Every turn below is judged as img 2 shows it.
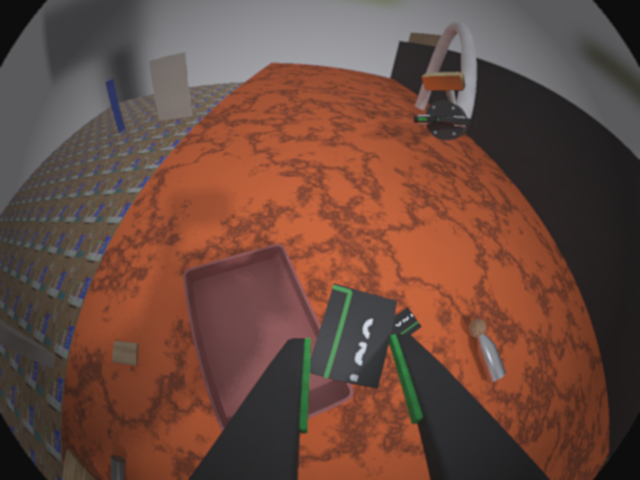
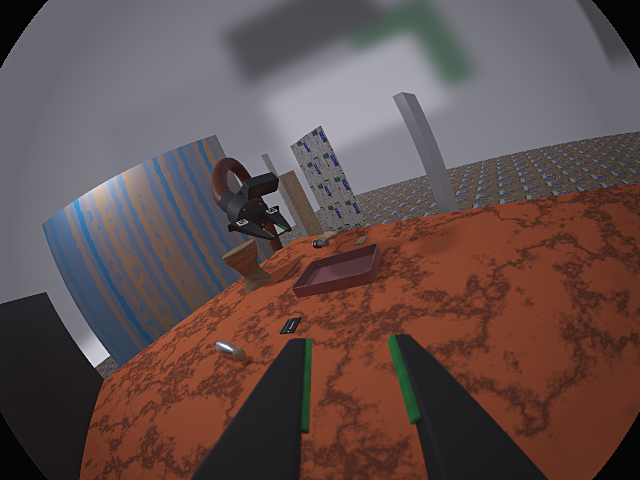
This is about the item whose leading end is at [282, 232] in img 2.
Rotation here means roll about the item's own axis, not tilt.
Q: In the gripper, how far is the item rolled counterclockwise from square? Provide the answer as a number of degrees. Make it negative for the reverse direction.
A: 4

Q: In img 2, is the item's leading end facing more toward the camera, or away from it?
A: toward

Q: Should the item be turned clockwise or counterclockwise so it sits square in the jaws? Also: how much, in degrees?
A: 4 degrees clockwise
